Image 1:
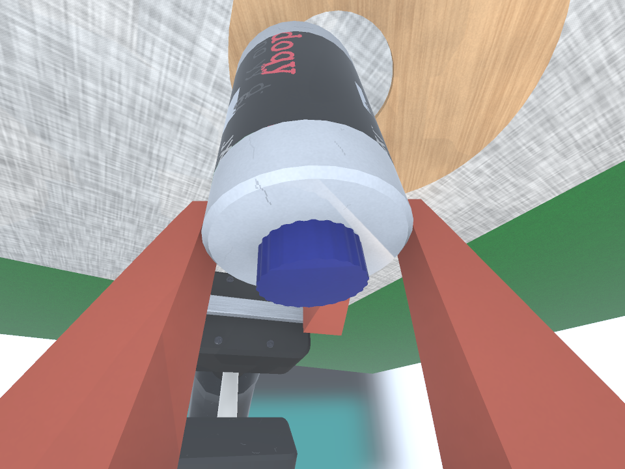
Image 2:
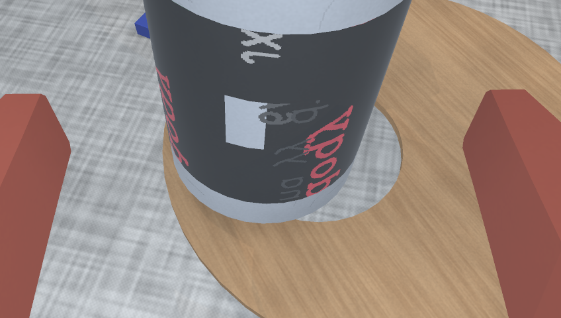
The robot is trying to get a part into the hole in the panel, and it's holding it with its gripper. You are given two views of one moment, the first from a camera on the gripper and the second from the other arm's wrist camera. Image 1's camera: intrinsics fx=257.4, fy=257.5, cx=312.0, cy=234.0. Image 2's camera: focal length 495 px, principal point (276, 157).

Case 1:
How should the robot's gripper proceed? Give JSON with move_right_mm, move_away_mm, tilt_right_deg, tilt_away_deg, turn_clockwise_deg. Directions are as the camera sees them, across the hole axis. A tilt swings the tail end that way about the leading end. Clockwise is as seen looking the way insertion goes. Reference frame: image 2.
{"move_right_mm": 18.7, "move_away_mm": 7.9, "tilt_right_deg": -4, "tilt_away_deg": 0, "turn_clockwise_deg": 0}
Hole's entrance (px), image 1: (333, 87)
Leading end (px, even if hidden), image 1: (297, 94)
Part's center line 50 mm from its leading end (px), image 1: (301, 151)
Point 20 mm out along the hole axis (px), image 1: (335, 104)
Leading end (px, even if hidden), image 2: (263, 144)
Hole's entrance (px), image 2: (314, 142)
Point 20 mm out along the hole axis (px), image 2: (318, 108)
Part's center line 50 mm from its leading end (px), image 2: (271, 39)
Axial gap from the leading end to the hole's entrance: 0.8 cm
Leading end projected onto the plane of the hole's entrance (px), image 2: (263, 157)
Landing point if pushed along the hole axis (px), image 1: (297, 87)
